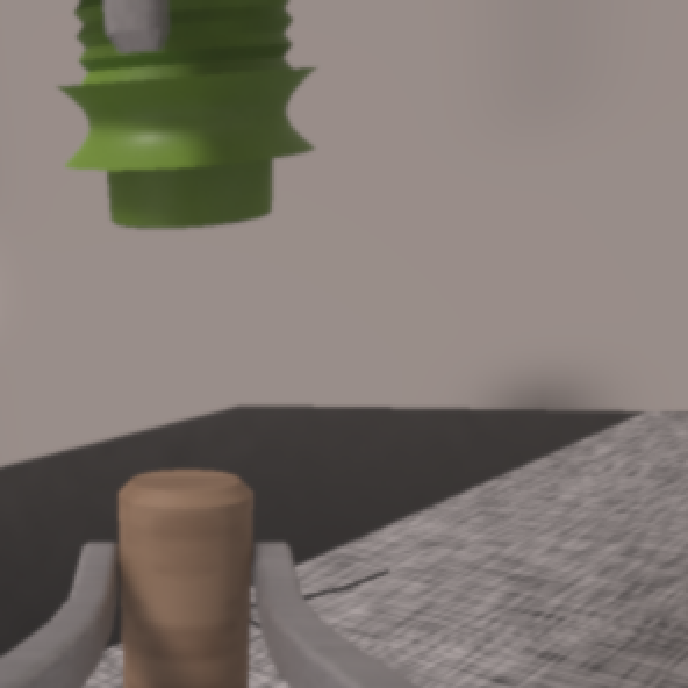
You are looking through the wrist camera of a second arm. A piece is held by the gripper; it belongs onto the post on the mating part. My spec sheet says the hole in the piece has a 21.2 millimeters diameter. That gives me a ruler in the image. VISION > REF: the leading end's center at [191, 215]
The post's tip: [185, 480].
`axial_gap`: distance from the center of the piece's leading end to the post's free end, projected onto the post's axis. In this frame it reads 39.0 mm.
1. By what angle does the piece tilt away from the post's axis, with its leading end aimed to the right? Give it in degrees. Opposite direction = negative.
2
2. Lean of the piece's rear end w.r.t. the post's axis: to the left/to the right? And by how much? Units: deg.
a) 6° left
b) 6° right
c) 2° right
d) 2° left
d
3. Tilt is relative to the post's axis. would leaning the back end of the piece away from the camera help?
yes
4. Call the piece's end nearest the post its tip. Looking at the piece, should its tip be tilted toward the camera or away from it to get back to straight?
toward
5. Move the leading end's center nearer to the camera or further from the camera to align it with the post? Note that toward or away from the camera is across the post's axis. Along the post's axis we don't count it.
Nearer
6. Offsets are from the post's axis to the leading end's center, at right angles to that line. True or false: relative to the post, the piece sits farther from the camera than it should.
True
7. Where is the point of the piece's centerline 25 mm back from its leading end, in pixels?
[183, 25]
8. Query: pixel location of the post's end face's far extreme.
[185, 469]
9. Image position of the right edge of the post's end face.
[240, 479]
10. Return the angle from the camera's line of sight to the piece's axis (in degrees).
82°
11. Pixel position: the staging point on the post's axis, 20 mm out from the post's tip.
[185, 345]
